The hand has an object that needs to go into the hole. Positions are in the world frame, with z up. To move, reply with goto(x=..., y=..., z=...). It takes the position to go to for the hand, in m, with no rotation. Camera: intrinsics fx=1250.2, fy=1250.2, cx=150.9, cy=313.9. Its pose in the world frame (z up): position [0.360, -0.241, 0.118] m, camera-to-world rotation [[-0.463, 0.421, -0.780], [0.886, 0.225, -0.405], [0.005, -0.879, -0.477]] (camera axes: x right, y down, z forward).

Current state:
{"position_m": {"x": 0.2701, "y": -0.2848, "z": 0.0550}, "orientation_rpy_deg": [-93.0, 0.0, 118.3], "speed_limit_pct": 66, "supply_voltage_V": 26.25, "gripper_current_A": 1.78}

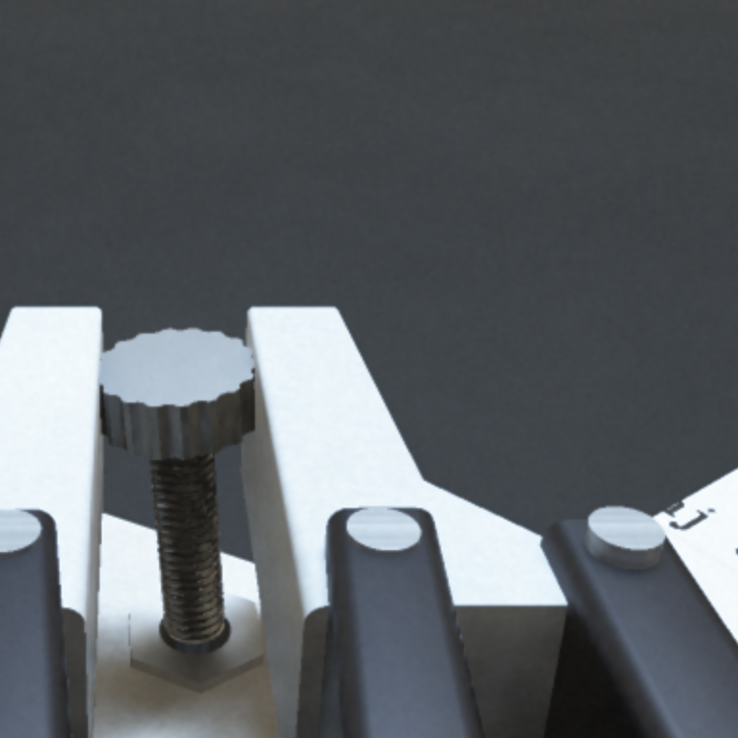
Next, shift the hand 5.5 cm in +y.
goto(x=0.2701, y=-0.2298, z=0.0550)
